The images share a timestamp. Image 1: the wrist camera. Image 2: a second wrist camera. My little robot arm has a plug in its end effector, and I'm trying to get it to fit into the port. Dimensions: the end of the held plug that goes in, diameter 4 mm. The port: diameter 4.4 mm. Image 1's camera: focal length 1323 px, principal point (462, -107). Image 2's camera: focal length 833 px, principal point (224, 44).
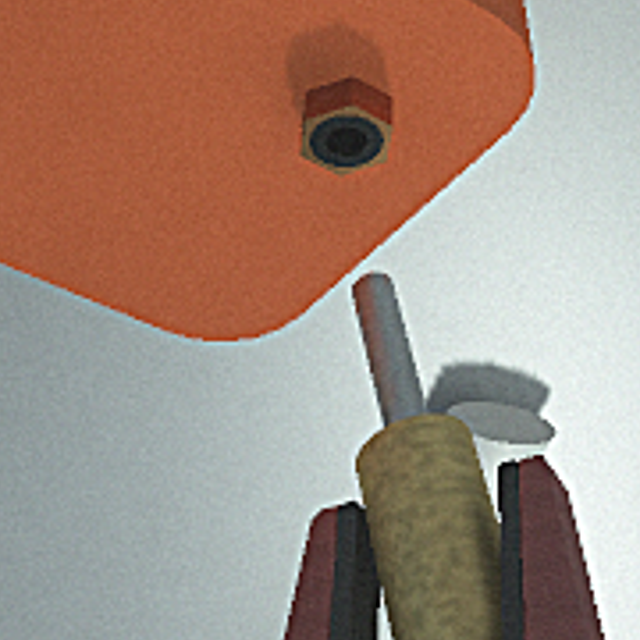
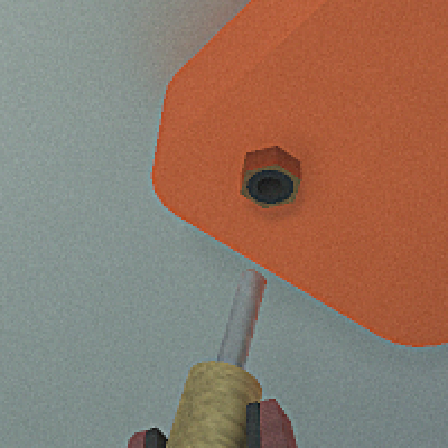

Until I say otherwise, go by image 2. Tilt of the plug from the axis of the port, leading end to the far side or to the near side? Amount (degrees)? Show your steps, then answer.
If it were straight, the plug would be seen about 51° from end-on
It's seen about 52° from end-on
Its tail end leans 52 - 51 = 1° to the far side, so its leading end points to the near side
Final answer: Near side, 1 deg
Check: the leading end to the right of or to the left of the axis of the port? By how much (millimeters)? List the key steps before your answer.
Leading end at (253, 276), port at (270, 186)
Gap along the axis ≈ 18.4 mm
Pushed straight in, it lands at (255, 186)
Its miss has a component of 14.5 px left
Scale that way ≈ 6.04 px/mm
Offset = 14.5 / 6.04 = 2.4 mm
Final answer: Left, 2.4 mm
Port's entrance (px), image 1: (346, 141)
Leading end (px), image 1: (370, 281)
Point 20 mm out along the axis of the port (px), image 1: (345, 298)
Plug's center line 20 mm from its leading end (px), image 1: (419, 473)
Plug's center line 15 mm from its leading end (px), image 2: (230, 364)
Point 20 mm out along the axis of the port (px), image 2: (270, 285)
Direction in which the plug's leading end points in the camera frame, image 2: [0.24, -0.57, 0.79]
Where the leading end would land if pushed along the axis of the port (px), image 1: (369, 139)
